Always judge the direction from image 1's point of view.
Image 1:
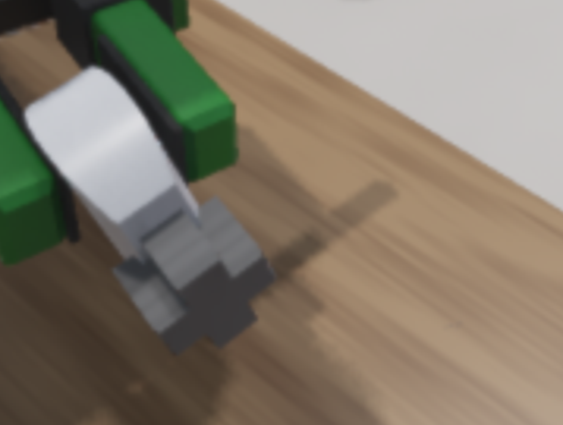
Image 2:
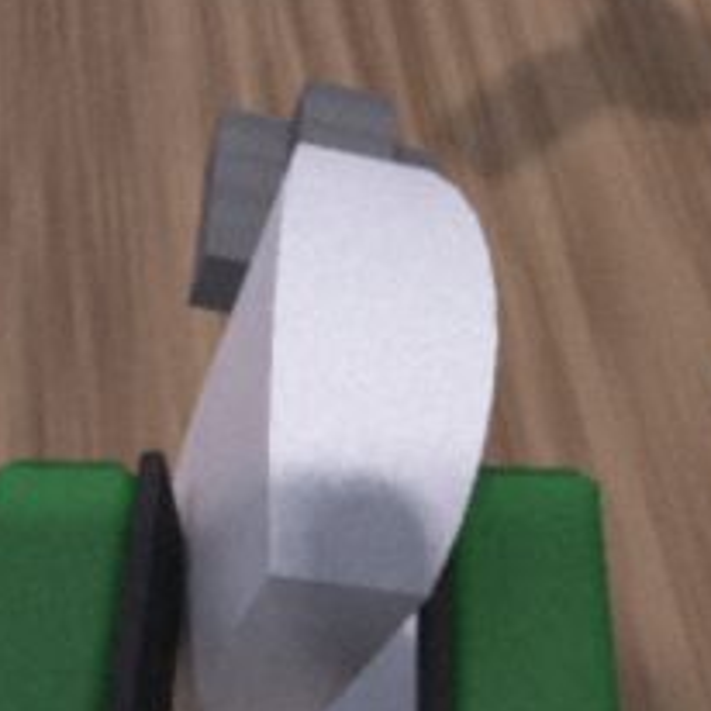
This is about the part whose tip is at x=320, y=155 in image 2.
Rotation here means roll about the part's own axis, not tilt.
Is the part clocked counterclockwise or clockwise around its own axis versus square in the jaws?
counterclockwise
